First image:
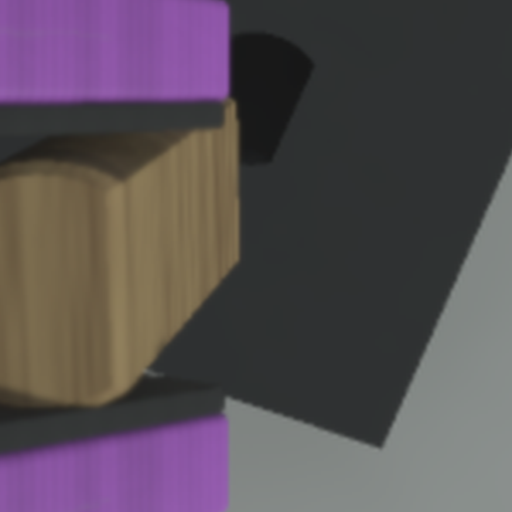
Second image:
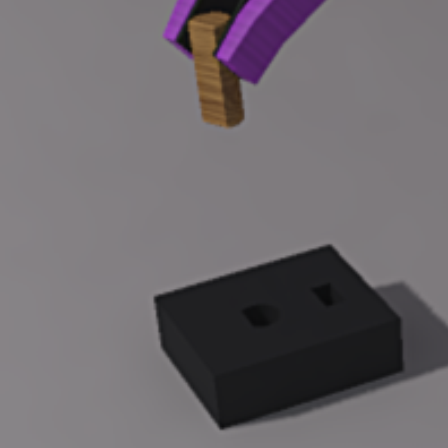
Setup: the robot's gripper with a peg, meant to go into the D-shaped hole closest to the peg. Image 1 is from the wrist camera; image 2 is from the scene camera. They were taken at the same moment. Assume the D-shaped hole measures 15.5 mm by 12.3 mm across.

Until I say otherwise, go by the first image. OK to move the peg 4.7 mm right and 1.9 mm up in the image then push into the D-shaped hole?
No. That move goes the wrong way. Tilt the peg's tail end 2 deg right and 5 deg up in the image, pivoting on its tip. Twist it 23 deg clockwise, as seen from its tail end. Shift the peg 4.7 mm left and 1.9 mm up in the image. Then guide it straight in.
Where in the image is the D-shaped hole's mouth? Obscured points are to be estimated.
[253, 98]
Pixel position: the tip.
[179, 180]
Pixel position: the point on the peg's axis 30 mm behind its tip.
[65, 271]
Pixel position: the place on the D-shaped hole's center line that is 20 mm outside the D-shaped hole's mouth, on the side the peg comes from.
[227, 109]
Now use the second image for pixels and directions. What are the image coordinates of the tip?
[223, 121]
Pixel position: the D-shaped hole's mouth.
[259, 315]
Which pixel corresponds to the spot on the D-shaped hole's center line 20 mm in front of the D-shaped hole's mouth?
[254, 268]
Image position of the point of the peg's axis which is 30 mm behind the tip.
[211, 34]
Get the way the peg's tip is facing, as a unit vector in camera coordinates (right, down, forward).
[0.11, 0.83, 0.55]
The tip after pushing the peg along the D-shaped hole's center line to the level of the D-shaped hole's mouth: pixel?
[246, 319]
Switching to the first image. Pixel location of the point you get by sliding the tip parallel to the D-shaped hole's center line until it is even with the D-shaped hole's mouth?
[297, 114]
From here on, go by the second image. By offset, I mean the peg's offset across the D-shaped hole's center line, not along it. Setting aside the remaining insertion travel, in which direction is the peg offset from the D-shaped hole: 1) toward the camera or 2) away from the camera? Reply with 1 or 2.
1
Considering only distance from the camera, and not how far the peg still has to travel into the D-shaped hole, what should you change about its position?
Move it farther from the camera
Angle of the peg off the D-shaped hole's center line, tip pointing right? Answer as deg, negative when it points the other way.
1
